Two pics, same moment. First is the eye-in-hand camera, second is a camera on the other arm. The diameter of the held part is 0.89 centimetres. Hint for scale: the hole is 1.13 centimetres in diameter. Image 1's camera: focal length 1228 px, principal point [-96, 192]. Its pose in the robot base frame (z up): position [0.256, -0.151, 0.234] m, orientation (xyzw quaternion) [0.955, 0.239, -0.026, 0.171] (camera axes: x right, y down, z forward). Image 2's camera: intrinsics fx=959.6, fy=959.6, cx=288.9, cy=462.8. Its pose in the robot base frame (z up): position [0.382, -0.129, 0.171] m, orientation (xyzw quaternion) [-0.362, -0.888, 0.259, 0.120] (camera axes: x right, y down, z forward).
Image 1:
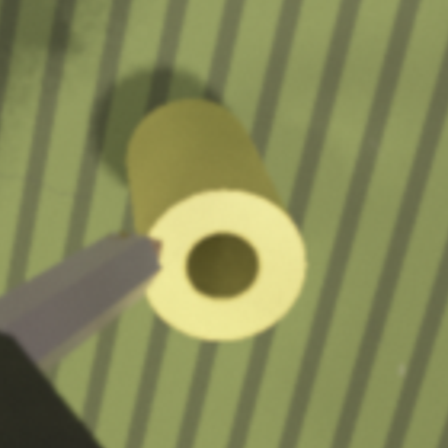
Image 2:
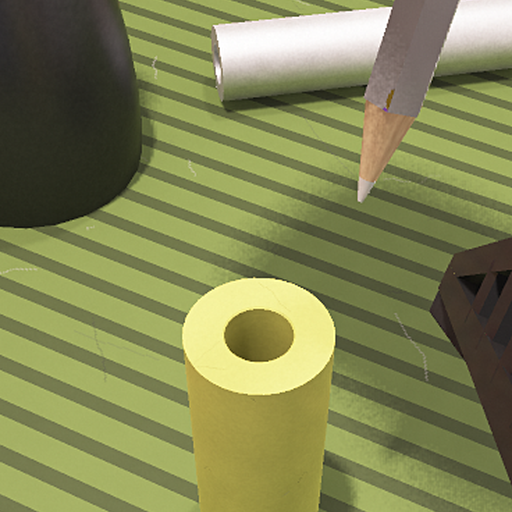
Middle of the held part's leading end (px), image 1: [160, 241]
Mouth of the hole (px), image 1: [222, 266]
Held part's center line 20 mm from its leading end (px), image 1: [115, 272]
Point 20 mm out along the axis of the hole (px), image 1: [238, 320]
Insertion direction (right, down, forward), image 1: [0.13, -0.31, 0.94]
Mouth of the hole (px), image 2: [259, 333]
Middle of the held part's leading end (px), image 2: [360, 200]
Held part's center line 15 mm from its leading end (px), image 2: [393, 101]
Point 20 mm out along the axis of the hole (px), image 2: [259, 242]
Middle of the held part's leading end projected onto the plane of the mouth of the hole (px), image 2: [348, 301]
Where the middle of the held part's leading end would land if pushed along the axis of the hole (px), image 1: [151, 192]
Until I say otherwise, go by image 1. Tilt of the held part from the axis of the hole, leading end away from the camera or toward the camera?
Away
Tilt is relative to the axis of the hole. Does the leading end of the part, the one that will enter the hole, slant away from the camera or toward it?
away
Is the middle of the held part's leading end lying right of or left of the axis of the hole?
Left
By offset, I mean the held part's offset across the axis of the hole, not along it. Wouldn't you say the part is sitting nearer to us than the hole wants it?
Yes
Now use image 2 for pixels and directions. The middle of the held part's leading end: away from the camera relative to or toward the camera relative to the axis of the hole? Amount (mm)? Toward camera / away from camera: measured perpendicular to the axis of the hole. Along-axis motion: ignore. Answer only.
8.0 mm away
